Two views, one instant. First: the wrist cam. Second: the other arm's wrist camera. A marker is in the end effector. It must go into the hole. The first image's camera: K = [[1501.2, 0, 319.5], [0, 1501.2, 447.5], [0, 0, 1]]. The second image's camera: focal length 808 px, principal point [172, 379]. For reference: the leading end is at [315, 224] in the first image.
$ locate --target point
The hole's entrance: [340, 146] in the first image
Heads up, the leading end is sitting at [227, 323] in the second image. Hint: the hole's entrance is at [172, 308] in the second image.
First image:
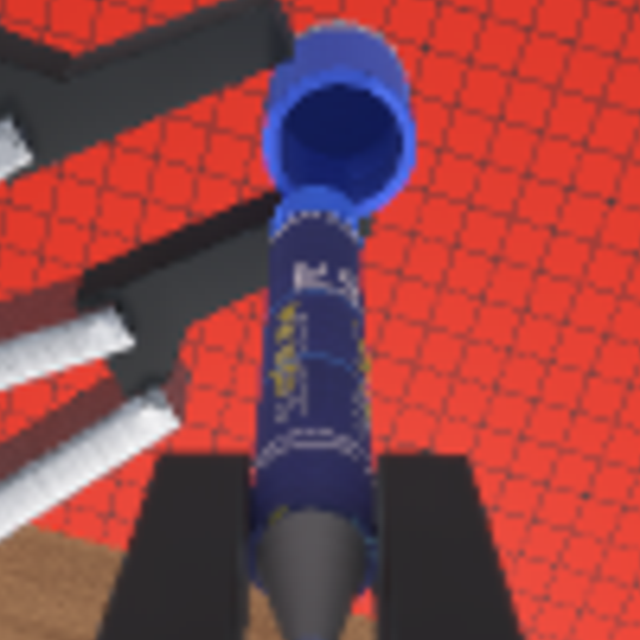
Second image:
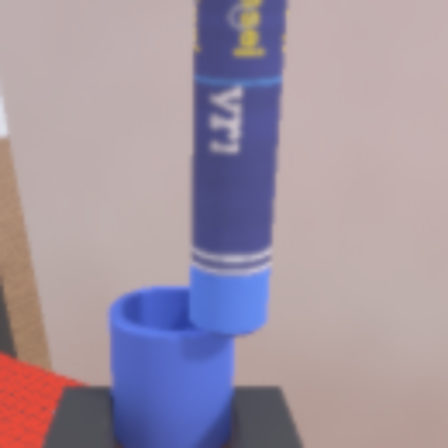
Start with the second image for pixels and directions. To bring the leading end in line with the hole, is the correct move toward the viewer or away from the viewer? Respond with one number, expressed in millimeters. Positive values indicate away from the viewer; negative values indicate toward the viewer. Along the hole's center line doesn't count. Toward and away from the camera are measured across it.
7

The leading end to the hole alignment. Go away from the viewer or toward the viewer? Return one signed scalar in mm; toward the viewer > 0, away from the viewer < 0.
-7

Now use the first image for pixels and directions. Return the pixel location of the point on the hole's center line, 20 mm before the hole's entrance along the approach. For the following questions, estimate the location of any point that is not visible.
[341, 199]

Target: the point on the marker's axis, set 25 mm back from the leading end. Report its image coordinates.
[314, 301]

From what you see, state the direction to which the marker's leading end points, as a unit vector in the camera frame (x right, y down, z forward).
[0.00, -0.49, 0.87]

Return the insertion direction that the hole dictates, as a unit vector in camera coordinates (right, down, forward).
[0.00, -0.48, 0.88]

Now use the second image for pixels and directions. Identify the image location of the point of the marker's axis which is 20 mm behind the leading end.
[233, 189]

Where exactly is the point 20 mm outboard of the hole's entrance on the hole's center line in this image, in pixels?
[172, 181]

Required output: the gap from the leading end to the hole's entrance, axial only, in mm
1

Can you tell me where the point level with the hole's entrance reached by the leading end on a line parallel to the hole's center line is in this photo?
[227, 327]

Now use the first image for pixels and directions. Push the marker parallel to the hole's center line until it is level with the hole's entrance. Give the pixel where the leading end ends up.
[315, 223]
